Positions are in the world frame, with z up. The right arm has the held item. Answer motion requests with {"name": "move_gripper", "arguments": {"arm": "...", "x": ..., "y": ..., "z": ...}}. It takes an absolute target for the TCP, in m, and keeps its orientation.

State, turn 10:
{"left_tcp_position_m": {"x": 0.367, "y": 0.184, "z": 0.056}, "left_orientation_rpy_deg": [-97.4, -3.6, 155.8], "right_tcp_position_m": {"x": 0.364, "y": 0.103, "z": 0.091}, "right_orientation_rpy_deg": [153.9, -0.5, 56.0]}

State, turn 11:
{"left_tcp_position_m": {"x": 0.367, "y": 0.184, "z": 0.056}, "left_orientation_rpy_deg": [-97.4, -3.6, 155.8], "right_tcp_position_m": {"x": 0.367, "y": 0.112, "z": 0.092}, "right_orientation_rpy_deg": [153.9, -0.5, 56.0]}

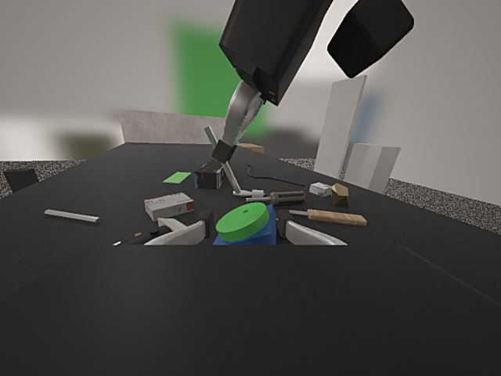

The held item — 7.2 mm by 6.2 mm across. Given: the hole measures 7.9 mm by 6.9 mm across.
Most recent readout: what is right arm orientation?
[153.9, -0.5, 56.0]
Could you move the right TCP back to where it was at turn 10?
{"name": "move_gripper", "arguments": {"arm": "right", "x": 0.364, "y": 0.103, "z": 0.091}}
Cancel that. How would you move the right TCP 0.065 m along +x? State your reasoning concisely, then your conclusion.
Now at {"x": 0.367, "y": 0.112, "z": 0.092}
Move by {"x": 0.065, "y": 0.000, "z": 0.000}
x: 0.367 + 0.065 = 0.432
y: 0.112 + 0.000 = 0.112
z: 0.092 + 0.000 = 0.092
Answer: {"name": "move_gripper", "arguments": {"arm": "right", "x": 0.432, "y": 0.112, "z": 0.092}}
